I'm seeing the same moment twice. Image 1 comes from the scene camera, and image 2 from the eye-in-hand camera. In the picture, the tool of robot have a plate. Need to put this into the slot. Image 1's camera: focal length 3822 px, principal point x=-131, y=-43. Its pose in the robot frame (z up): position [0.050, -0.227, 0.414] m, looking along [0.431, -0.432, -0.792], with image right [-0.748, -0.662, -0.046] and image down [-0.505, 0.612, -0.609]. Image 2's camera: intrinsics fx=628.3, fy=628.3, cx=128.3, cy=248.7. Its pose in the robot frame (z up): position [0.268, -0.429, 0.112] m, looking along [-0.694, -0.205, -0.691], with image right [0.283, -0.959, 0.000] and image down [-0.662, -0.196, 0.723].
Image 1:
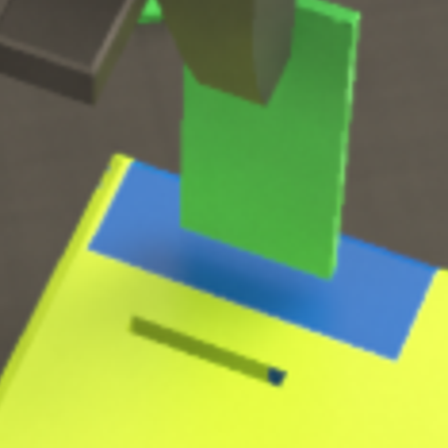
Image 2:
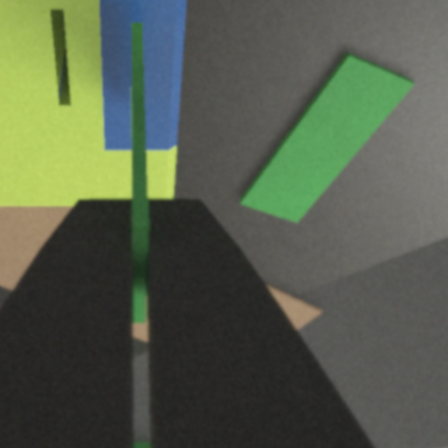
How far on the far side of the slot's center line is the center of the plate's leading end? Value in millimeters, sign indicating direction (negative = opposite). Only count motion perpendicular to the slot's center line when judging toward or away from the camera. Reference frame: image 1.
14.0
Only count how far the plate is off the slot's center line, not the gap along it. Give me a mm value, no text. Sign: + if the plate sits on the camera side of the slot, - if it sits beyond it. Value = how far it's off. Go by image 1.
-14.0
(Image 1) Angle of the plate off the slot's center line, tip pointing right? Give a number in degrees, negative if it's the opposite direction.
0
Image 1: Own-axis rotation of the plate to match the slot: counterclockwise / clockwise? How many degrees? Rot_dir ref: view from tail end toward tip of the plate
0°
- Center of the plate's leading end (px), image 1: x=257, y=248
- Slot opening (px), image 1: x=206, y=351
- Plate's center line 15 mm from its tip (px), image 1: x=261, y=182
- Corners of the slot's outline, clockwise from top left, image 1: x=132, y=314, x=288, y=372, x=280, y=388, x=125, y=330
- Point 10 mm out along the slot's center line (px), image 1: x=208, y=308
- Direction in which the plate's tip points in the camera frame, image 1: [0.05, 0.61, 0.79]
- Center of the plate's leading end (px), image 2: x=136, y=71
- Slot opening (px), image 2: x=61, y=60
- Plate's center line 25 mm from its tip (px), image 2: x=137, y=148
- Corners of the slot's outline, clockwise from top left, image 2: x=50, y=9, x=63, y=9, x=71, y=105, x=59, y=105
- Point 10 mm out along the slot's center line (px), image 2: x=57, y=87
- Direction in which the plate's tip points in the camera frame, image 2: [0.00, -0.72, 0.69]
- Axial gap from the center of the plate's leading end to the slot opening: 2.9 mm
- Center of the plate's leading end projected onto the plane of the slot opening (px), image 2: x=136, y=63
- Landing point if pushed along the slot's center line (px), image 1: x=256, y=261
